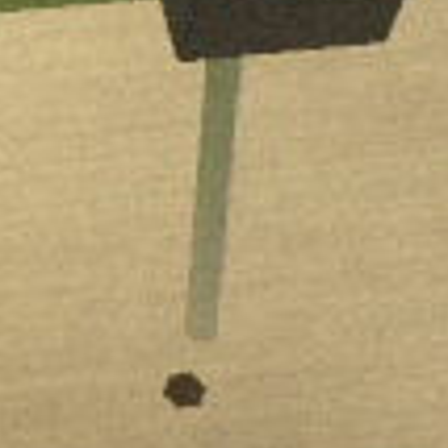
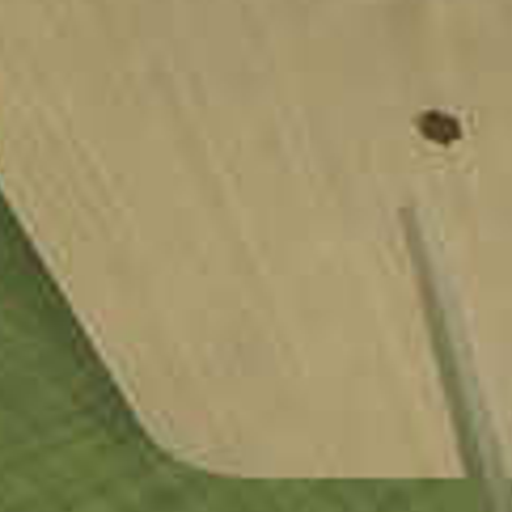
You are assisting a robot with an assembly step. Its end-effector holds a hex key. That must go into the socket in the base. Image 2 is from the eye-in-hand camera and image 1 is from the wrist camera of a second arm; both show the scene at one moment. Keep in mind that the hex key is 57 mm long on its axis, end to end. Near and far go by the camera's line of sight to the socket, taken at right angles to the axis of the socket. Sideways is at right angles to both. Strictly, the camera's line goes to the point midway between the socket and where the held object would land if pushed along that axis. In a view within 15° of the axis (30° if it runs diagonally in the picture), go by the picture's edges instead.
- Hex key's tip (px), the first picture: (201, 333)
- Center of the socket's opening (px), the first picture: (184, 389)
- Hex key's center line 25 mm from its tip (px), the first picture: (222, 90)
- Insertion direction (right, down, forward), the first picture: [-0.11, 0.60, 0.79]
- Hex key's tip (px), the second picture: (417, 212)
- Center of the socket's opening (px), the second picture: (438, 128)
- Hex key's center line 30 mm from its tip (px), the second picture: (493, 501)
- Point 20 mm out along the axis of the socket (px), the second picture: (391, 300)
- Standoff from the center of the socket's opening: 0.0099 m
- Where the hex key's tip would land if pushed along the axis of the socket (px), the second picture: (438, 131)
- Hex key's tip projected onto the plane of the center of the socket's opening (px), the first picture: (187, 389)
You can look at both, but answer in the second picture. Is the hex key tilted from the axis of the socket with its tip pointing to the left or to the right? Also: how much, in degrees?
Left, 19°
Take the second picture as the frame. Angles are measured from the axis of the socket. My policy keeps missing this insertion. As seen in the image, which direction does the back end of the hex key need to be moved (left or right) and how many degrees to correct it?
Left, 19 degrees
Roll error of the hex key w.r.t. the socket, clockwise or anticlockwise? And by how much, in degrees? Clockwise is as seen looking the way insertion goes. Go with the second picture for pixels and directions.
Hard to tell from this view: probably between 9° clockwise and 19° anticlockwise. I'd look again from closer, or from another side.
